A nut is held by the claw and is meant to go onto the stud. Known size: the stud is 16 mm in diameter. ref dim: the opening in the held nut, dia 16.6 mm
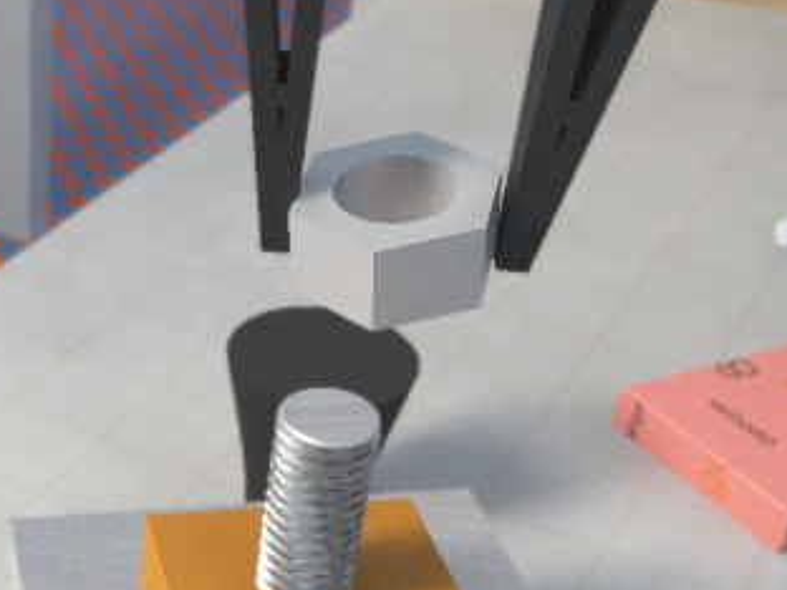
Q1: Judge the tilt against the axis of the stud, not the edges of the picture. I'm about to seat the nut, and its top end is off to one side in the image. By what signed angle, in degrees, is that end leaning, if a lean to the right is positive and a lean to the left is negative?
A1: -7°

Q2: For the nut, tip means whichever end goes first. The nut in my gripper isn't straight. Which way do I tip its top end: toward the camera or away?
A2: Away from the camera.

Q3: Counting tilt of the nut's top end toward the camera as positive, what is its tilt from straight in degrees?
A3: 8°

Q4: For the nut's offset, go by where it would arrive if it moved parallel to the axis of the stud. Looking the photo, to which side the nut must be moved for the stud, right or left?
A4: Left

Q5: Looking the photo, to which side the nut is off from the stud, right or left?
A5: Right

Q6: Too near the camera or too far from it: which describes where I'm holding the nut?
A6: Too far from it.
